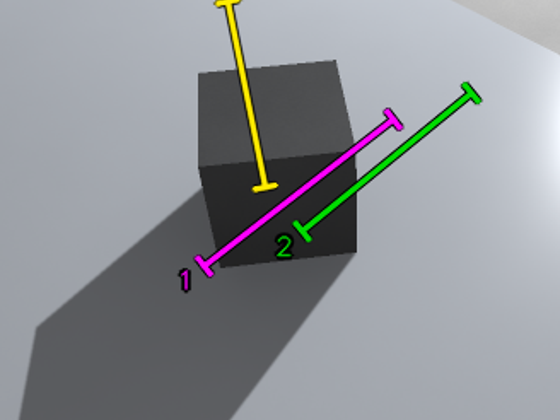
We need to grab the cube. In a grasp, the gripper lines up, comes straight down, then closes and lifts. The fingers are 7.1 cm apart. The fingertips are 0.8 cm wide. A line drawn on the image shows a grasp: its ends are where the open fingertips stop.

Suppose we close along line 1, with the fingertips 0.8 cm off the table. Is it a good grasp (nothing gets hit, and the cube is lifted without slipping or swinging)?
Yes.
